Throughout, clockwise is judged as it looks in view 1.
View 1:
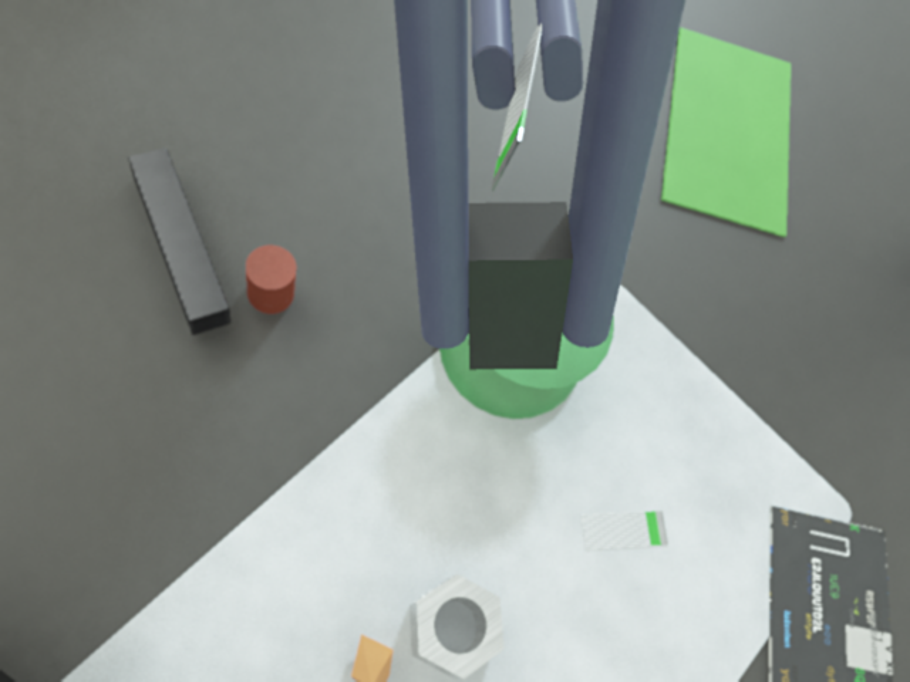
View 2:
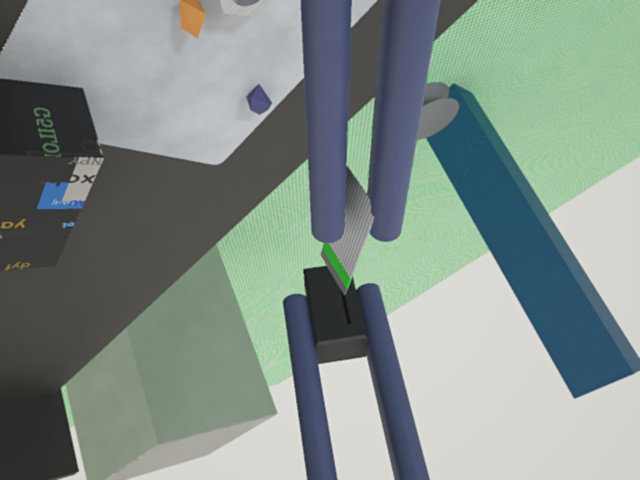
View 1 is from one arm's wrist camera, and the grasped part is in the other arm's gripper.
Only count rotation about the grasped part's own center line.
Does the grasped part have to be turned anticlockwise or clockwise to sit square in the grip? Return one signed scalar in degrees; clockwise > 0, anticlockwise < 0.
-27
